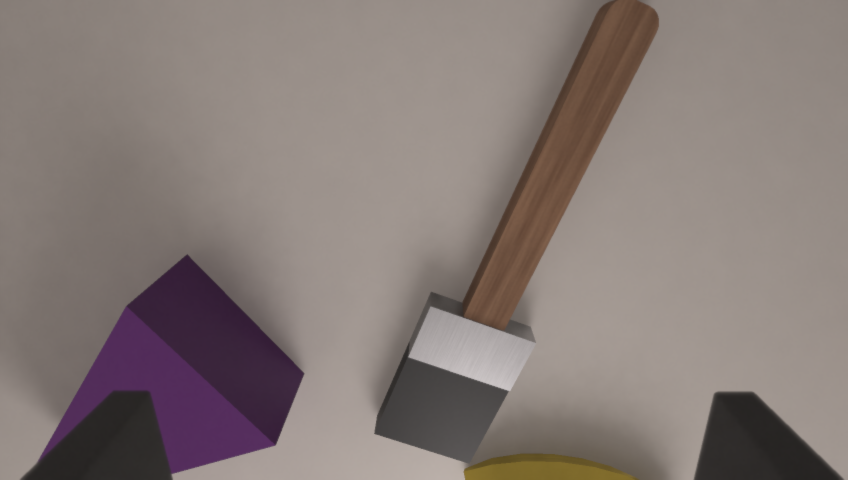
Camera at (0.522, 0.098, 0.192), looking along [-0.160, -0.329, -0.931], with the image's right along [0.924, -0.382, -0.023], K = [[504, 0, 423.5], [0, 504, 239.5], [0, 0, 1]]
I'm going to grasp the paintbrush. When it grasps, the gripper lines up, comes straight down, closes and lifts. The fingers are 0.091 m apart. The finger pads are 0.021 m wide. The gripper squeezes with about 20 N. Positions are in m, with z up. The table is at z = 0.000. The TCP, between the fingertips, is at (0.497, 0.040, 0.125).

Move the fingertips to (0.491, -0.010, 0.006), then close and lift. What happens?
It's held firmly, and lifts cleanly.

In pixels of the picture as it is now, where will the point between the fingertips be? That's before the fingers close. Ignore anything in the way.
(465, 323)

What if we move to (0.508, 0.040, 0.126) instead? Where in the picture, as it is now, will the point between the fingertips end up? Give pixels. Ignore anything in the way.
(491, 423)

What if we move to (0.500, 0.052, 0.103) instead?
(420, 313)
